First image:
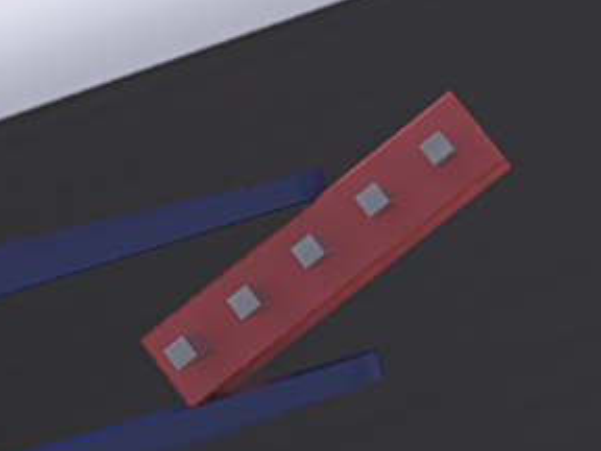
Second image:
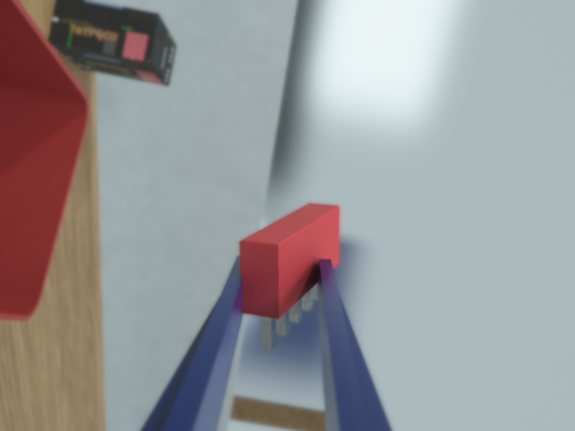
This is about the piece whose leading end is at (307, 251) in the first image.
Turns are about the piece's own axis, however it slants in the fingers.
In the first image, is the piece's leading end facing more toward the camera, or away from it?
toward
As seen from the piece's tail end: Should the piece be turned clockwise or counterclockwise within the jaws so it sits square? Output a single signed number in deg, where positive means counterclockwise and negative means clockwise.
21.5
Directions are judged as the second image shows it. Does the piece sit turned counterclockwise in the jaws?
no
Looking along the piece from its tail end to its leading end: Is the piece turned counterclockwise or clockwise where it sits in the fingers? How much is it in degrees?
clockwise, 21.5 degrees
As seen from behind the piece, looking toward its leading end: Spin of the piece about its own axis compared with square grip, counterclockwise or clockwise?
clockwise
